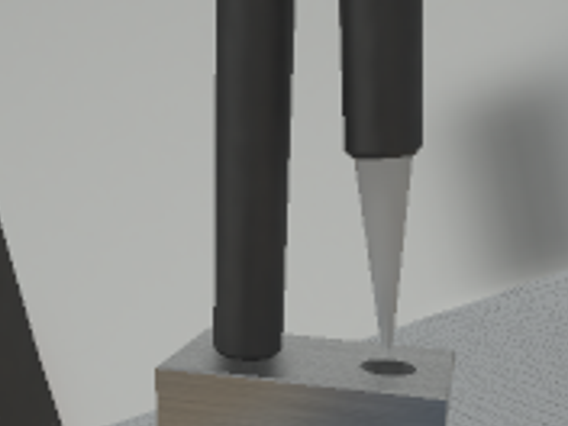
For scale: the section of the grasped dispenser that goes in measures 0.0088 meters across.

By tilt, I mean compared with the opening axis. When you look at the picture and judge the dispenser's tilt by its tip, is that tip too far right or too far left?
The tip is too far right.
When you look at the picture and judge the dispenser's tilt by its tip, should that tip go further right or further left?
The tip should go further left.
